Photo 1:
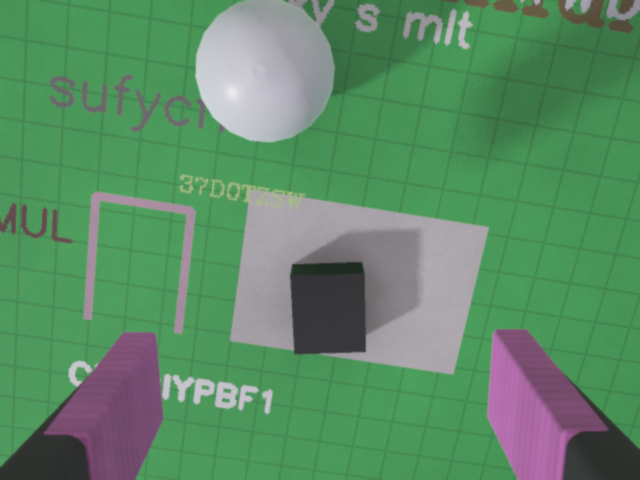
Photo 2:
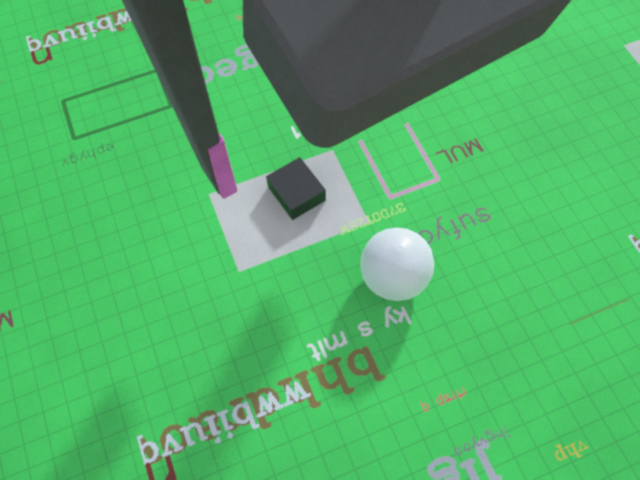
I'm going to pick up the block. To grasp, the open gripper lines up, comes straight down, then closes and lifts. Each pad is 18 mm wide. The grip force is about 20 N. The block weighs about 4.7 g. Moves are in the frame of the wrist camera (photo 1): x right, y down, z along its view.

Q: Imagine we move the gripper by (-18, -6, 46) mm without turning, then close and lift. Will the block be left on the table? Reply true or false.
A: false

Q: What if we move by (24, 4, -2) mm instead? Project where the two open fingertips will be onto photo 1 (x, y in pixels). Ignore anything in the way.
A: (276, 400) and (610, 398)

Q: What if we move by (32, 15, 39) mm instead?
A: (316, 399) and (567, 397)

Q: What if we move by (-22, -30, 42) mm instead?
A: (123, 235) and (369, 233)

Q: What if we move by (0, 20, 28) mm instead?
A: (189, 429) and (458, 427)

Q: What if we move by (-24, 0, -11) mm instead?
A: (20, 389) and (378, 386)

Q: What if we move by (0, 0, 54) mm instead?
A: (208, 336) and (438, 334)

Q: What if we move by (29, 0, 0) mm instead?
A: (297, 377) and (627, 374)
